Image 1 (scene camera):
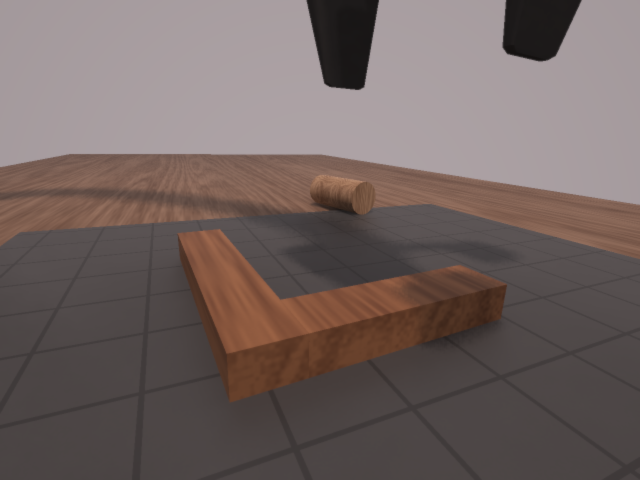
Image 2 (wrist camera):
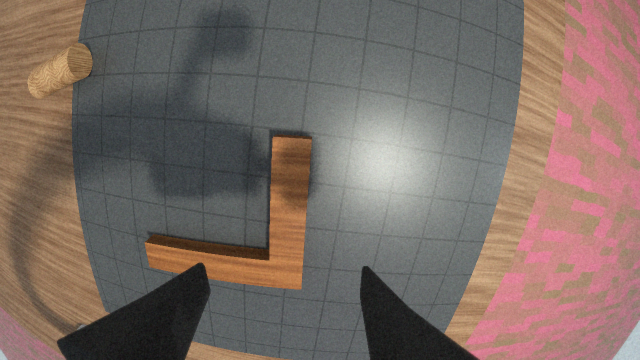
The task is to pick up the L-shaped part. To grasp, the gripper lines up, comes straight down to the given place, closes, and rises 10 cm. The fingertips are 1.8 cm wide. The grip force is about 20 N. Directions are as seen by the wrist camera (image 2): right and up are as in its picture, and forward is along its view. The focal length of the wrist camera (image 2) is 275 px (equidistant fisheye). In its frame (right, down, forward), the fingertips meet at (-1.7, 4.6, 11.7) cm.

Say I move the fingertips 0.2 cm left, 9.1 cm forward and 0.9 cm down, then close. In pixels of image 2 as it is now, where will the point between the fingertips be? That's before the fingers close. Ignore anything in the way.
(295, 250)

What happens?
A finger hits the L-shaped part on the way in.

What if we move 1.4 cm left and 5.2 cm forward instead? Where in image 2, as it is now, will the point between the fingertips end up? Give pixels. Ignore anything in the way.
(270, 252)

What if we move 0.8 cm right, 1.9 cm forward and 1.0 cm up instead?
(301, 251)

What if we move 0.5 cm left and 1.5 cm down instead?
(272, 310)

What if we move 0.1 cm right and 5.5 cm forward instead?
(294, 251)

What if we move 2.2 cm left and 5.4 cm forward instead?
(260, 250)

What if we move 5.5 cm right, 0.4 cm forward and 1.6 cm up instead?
(403, 244)

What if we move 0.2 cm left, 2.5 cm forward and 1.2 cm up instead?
(284, 244)
